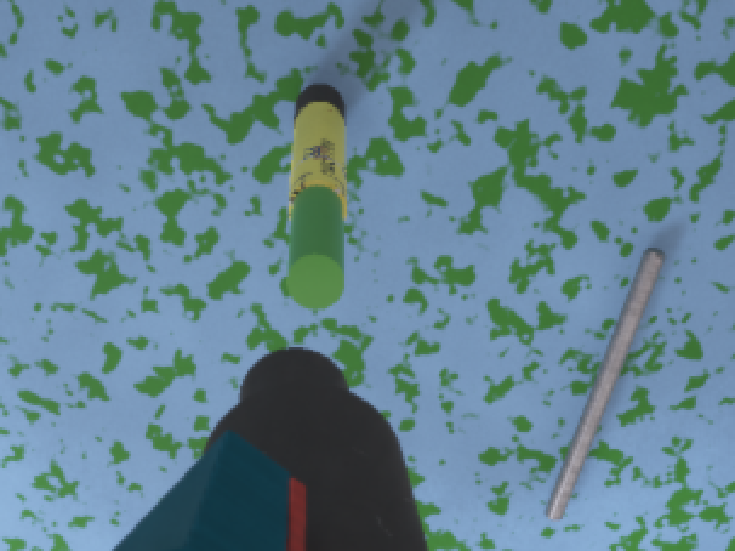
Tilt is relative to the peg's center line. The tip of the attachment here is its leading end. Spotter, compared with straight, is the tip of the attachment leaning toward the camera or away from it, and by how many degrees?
Away from the camera, 6°
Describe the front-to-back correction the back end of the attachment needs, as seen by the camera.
Leaning away from the camera
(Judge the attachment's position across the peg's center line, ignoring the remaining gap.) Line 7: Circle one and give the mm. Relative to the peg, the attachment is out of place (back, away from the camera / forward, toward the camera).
Back, away from the camera, 3 mm
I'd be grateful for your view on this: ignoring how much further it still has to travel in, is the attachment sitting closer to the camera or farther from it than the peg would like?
farther
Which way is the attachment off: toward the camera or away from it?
Away from the camera, 3 mm.
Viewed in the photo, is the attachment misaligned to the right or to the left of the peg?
Left
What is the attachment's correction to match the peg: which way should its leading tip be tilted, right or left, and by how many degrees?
Right, 4 degrees
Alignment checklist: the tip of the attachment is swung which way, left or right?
left
